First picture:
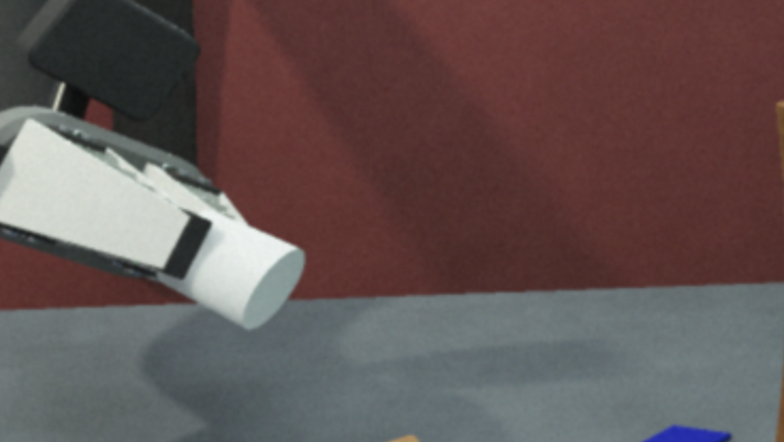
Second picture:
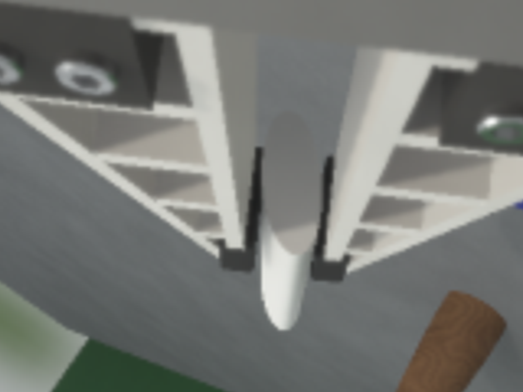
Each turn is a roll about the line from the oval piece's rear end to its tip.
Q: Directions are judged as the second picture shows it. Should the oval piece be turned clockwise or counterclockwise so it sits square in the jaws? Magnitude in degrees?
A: clockwise, 10°
